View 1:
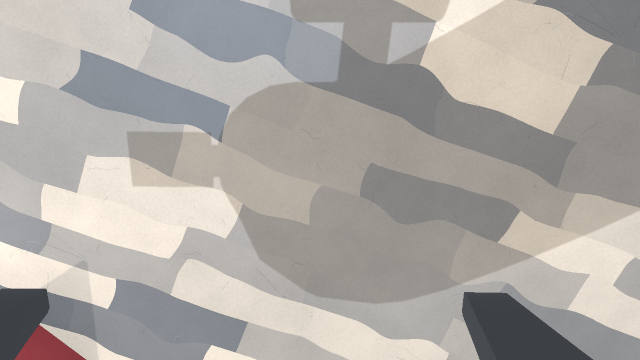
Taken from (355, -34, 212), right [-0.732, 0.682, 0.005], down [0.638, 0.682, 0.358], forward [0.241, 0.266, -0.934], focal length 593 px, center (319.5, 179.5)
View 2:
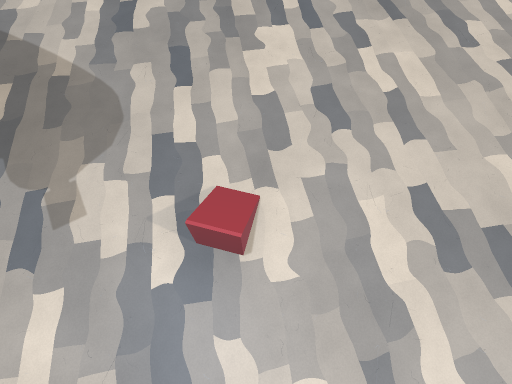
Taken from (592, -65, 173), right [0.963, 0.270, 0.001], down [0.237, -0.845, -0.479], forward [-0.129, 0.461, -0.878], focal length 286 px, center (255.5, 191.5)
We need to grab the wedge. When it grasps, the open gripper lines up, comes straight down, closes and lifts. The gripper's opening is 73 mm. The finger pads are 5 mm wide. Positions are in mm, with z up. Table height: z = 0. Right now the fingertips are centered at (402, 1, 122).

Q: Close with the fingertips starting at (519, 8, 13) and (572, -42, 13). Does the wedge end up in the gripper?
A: No.
